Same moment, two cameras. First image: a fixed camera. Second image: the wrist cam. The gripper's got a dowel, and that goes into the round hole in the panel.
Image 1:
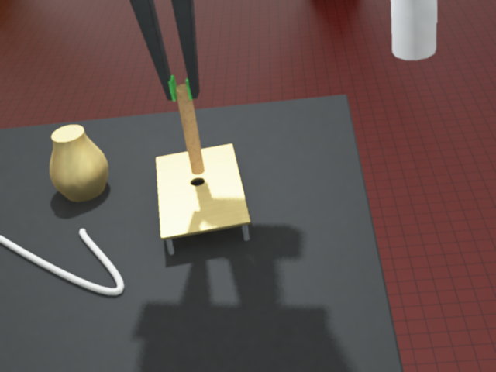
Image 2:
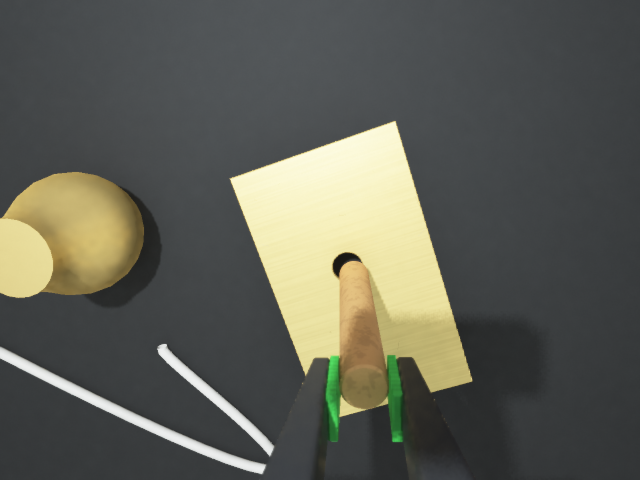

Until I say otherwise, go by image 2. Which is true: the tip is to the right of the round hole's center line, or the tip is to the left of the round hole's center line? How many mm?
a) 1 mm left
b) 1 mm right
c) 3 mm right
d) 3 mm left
c
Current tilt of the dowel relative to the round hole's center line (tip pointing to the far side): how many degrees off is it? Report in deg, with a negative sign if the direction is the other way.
-1
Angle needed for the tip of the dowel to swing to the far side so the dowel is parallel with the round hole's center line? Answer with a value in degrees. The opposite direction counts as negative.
1
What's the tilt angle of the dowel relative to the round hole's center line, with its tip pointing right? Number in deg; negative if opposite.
-1
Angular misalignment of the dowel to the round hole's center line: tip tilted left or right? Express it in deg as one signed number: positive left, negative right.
1
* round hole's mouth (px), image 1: (197, 181)
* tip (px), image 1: (198, 171)
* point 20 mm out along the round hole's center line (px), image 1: (194, 164)
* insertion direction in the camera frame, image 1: [0.12, 0.81, 0.57]
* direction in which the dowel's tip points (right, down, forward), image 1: [0.11, 0.80, 0.59]
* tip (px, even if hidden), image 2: (353, 274)
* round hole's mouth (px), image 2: (347, 267)
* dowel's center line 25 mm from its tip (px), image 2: (355, 294)
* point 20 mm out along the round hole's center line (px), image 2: (347, 280)
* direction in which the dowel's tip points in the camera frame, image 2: [0.04, -0.25, 0.97]
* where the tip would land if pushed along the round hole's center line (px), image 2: (353, 266)
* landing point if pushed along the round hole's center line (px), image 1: (200, 181)
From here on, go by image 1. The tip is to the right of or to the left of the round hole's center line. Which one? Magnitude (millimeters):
3 mm right
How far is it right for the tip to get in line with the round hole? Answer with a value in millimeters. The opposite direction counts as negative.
-3
